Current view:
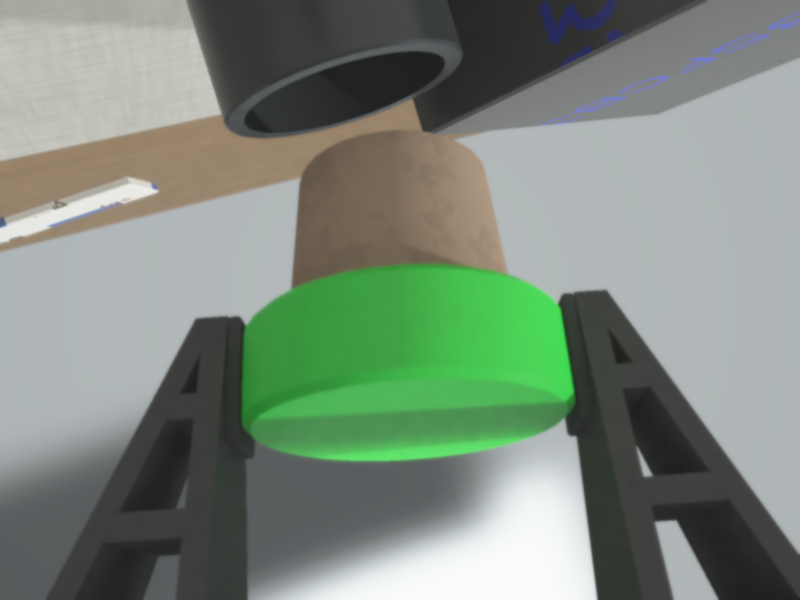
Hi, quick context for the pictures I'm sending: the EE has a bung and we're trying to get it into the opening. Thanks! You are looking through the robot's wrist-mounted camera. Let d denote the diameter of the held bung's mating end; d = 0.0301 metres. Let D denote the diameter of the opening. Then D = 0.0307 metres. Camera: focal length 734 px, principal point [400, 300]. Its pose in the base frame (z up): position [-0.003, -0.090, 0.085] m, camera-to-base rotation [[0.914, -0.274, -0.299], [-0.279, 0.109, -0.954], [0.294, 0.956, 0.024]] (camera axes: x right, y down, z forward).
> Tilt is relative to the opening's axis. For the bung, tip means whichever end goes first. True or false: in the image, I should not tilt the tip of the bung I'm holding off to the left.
False
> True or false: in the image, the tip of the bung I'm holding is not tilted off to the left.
True
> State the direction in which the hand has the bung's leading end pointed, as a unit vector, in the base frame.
[0.07, -0.47, -0.88]
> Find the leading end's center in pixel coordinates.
[393, 187]
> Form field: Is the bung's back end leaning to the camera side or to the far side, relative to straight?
The back end leans 26° to the camera side.
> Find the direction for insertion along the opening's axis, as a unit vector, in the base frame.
[0.00, 0.00, -1.00]
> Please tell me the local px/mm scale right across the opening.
6.8
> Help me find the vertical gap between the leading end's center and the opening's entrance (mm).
14.8
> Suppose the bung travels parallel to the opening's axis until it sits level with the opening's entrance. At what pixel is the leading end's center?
[363, 90]
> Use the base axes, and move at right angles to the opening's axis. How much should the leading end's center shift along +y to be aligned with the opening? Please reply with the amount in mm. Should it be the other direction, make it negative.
1.0
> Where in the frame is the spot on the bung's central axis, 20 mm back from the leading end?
[401, 311]
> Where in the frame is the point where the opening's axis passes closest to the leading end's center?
[375, 192]
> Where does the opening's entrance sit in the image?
[345, 95]
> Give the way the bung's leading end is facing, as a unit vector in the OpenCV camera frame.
[-0.06, -0.91, 0.40]
